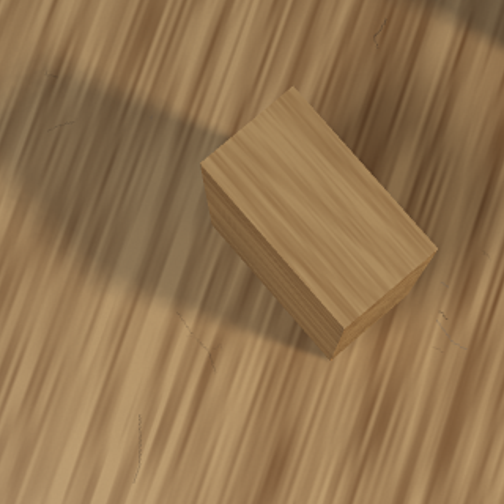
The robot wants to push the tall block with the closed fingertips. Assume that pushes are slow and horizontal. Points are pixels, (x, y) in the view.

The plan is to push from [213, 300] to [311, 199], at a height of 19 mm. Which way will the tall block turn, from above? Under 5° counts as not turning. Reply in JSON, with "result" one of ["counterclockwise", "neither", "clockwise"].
{"result": "clockwise"}
